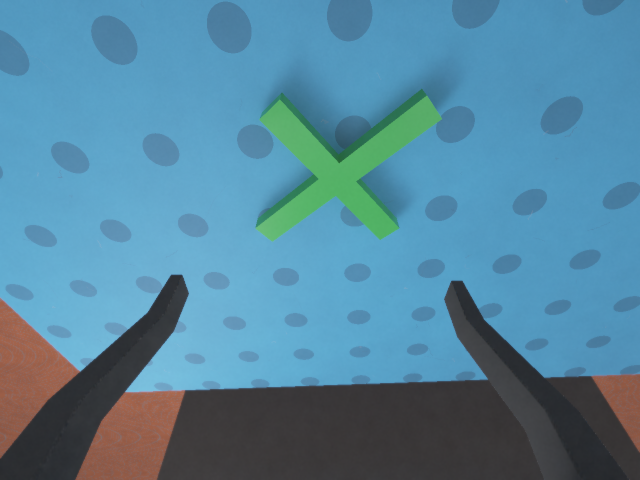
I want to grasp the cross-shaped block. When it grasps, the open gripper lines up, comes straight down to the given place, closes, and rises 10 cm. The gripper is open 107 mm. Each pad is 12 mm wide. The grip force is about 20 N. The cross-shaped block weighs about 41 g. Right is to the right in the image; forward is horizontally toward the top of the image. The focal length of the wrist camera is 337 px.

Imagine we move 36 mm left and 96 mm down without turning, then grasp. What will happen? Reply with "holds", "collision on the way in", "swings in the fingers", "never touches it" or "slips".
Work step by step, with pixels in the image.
Open fingertips: [176, 168] and [347, 173]
Their height above the table: 7 mm
Way in: a finger hits the cross-shaped block at [349, 168].
Answer: collision on the way in

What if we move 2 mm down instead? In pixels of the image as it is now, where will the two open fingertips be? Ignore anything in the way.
[187, 280] and [446, 286]

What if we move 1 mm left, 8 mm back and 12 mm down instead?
[196, 277] and [433, 282]
